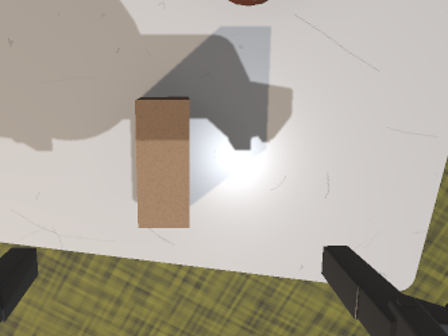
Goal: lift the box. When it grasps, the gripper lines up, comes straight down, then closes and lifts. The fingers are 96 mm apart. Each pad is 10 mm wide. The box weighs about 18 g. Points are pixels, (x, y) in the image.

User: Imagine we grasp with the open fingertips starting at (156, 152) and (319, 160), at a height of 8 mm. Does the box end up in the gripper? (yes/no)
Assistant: no
